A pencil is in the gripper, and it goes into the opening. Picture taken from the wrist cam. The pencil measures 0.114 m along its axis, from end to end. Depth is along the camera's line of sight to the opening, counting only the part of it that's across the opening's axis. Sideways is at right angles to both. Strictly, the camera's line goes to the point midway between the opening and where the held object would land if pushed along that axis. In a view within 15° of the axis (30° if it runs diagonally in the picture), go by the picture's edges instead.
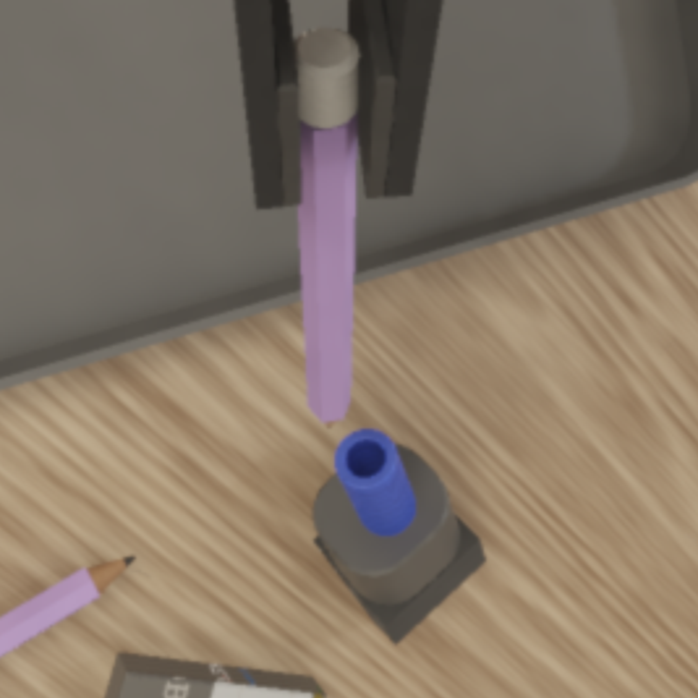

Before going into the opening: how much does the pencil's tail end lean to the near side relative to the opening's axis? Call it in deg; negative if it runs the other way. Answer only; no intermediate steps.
6.8
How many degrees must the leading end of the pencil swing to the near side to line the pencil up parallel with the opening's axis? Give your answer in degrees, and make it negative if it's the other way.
6.8
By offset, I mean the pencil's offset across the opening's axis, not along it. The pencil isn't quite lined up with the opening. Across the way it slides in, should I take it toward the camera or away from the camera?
away
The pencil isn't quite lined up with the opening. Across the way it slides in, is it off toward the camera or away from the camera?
toward
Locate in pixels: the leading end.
[329, 426]
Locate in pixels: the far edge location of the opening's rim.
[357, 440]
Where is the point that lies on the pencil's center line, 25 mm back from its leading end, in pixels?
[328, 372]
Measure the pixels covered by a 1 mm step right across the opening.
4.6
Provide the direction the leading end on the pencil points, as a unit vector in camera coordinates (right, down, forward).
[0.02, 0.57, 0.82]
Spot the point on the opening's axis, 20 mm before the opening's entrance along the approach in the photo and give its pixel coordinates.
[347, 416]
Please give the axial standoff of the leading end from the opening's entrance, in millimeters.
24.0
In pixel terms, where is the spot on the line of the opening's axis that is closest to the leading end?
[343, 408]
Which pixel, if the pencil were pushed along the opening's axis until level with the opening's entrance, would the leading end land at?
[352, 474]
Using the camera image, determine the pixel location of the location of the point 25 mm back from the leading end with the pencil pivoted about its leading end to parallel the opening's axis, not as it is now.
[301, 367]
